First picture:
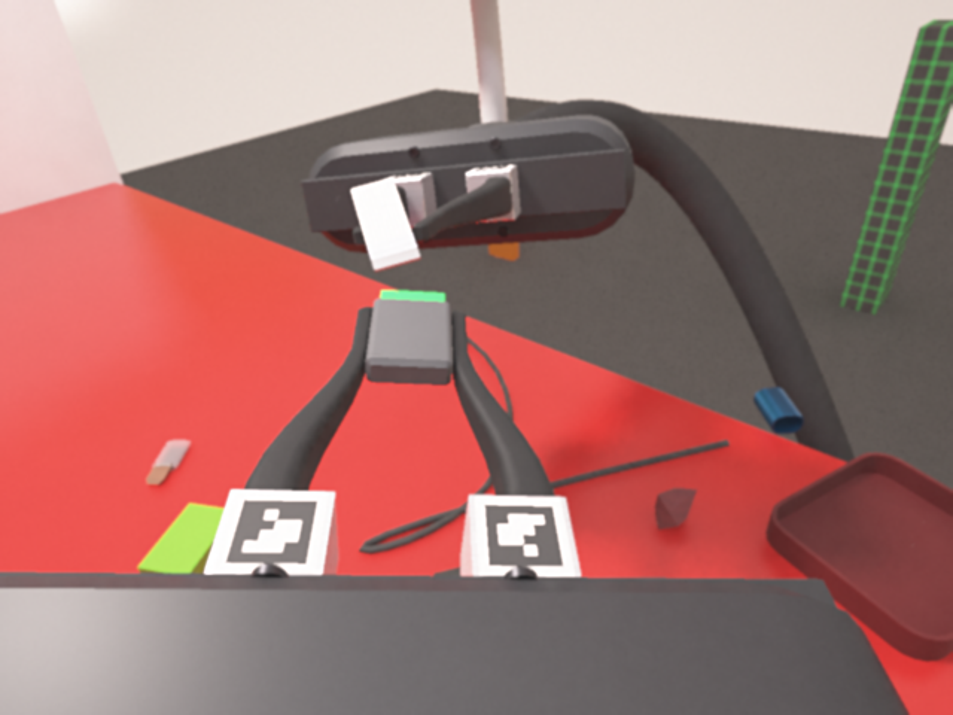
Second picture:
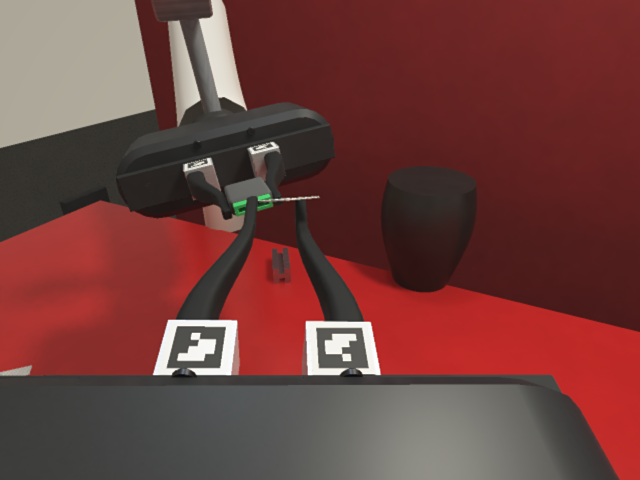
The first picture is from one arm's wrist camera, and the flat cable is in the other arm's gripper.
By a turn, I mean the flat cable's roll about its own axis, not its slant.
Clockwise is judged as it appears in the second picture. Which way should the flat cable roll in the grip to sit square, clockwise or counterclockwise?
Clockwise

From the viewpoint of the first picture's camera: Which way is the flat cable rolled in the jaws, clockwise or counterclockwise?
Clockwise

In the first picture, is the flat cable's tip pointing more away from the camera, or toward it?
Toward

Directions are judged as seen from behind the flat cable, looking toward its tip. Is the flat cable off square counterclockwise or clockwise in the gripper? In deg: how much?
Counterclockwise, 8°

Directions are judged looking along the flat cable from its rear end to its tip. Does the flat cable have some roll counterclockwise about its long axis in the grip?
Yes
